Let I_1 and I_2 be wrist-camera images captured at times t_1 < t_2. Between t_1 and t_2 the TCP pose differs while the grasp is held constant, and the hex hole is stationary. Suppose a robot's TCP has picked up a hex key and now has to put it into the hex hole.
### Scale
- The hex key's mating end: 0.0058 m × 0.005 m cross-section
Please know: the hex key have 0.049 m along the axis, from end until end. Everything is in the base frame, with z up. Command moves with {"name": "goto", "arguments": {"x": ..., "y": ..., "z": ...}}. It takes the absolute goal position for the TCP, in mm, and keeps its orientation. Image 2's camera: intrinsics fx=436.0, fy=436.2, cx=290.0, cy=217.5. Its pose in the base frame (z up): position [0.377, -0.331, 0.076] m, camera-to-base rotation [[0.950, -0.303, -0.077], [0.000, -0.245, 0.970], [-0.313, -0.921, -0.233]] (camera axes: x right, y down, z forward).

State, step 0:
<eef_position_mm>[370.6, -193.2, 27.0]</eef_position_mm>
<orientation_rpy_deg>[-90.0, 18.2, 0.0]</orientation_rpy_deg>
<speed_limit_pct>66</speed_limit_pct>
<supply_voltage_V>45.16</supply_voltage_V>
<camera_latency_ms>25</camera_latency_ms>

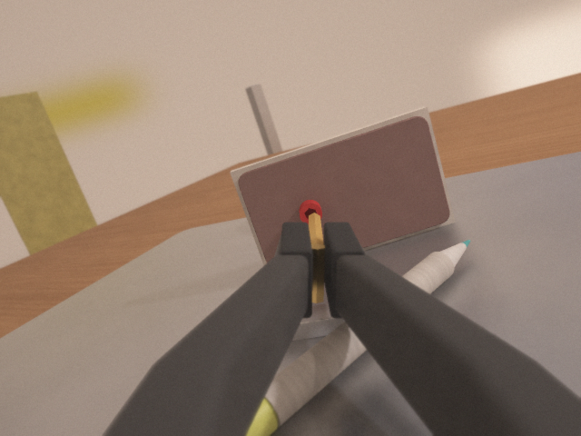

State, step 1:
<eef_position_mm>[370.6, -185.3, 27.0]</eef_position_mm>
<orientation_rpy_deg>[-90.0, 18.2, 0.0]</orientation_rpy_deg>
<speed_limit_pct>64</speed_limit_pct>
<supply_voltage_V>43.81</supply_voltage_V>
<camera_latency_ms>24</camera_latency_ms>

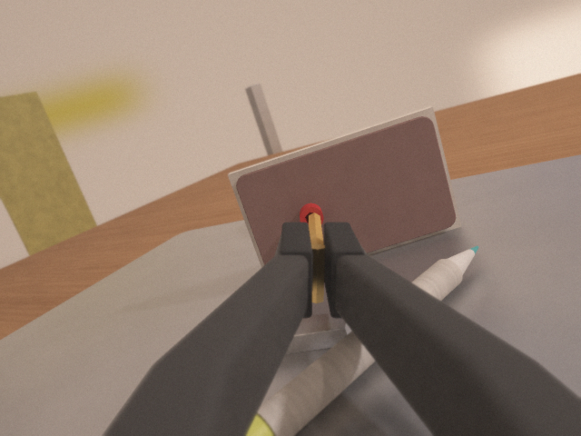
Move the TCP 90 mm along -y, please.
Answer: {"name": "goto", "arguments": {"x": 370.6, "y": -275.3, "z": 27.0}}
